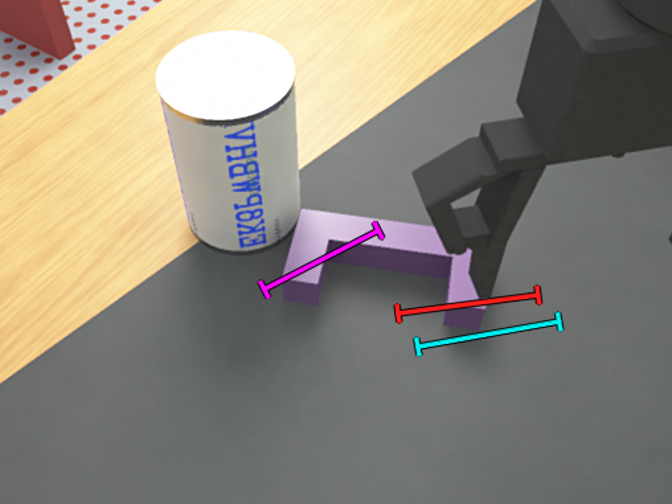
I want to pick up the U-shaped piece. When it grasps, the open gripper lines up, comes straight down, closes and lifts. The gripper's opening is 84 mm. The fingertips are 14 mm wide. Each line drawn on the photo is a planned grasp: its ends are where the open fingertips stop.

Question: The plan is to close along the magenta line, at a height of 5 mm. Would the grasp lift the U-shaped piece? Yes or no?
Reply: No
